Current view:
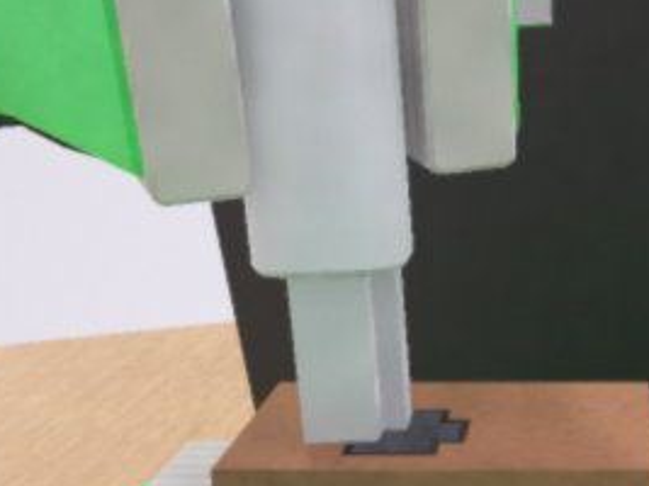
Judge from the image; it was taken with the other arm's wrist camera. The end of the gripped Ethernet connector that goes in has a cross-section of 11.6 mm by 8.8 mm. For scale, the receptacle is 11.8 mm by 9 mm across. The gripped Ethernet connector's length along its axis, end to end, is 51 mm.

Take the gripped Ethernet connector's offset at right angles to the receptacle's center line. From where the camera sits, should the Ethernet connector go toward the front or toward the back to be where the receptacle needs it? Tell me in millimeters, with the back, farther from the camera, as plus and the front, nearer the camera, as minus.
-1.6 mm
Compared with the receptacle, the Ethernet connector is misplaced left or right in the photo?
Left
